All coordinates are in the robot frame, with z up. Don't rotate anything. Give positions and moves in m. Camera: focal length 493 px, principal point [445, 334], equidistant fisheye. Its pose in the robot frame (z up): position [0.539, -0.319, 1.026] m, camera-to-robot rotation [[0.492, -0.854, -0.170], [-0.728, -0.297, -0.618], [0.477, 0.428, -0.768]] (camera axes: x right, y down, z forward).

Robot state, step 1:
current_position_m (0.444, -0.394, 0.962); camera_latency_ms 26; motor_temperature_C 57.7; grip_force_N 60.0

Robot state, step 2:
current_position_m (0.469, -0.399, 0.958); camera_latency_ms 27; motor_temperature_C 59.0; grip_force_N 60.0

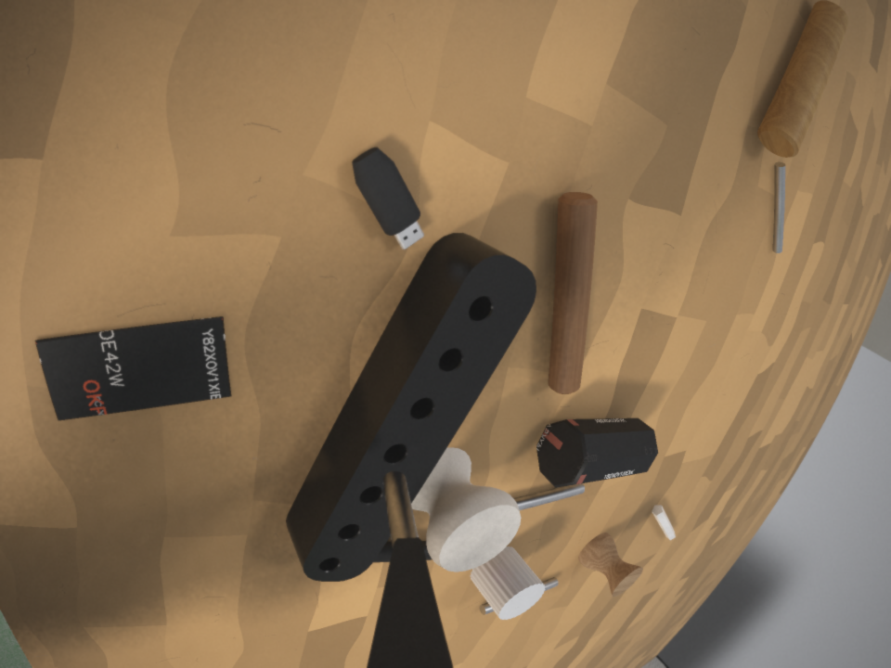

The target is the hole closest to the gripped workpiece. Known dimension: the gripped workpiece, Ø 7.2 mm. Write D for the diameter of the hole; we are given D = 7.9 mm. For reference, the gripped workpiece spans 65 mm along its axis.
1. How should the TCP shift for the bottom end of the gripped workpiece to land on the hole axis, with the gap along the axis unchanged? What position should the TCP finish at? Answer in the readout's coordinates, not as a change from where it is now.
(0.472, -0.403, 0.958)
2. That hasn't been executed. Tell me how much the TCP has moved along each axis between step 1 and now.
(0.025, -0.005, -0.004)
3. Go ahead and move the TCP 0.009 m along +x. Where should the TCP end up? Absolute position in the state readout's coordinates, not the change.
(0.478, -0.399, 0.958)
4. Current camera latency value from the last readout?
27 ms
